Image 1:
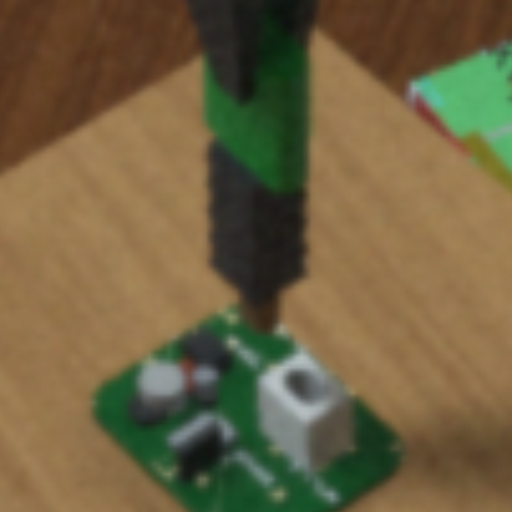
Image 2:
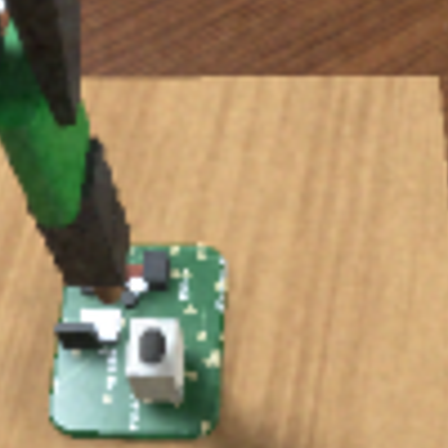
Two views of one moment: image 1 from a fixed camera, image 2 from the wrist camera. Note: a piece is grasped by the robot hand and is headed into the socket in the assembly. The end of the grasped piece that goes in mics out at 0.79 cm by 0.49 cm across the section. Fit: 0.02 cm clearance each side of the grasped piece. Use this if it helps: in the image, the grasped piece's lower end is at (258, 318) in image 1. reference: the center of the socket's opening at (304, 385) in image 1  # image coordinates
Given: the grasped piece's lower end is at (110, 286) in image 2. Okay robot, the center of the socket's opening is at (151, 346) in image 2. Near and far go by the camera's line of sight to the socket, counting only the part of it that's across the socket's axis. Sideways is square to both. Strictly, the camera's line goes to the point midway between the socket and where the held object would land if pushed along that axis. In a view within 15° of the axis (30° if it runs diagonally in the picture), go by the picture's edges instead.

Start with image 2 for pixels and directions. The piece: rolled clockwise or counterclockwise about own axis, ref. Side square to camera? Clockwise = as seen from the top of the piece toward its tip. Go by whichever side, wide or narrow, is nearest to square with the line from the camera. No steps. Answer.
Clockwise
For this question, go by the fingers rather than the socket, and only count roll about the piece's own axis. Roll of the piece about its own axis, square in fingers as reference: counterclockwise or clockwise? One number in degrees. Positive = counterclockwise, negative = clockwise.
0
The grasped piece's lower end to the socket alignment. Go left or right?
Right
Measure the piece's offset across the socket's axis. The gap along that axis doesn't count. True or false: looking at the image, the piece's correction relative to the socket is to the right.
True
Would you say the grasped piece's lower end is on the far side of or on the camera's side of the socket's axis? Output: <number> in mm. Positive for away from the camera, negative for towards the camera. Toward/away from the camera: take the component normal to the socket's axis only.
5.8
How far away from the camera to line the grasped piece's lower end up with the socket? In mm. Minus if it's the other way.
-5.8
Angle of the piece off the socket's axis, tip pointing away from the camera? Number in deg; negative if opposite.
2
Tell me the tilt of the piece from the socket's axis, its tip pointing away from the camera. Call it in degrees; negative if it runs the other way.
2
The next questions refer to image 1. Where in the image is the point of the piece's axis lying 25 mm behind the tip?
(257, 216)
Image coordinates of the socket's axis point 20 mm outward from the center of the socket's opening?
(301, 304)
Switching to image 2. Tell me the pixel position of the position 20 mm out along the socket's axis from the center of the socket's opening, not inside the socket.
(136, 299)
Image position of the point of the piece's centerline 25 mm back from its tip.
(83, 219)
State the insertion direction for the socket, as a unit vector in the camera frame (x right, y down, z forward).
[0.00, 0.56, 0.83]
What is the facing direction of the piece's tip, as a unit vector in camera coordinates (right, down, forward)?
[0.01, 0.52, 0.85]
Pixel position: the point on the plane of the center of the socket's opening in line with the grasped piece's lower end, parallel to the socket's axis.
(125, 328)
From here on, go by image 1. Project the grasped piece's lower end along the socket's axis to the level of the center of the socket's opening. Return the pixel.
(262, 389)
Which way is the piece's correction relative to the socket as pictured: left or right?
Right
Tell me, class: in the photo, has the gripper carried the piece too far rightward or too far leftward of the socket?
It has carried it too far leftward.
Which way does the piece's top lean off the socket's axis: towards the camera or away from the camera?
Towards
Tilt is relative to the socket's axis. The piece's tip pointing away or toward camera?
away
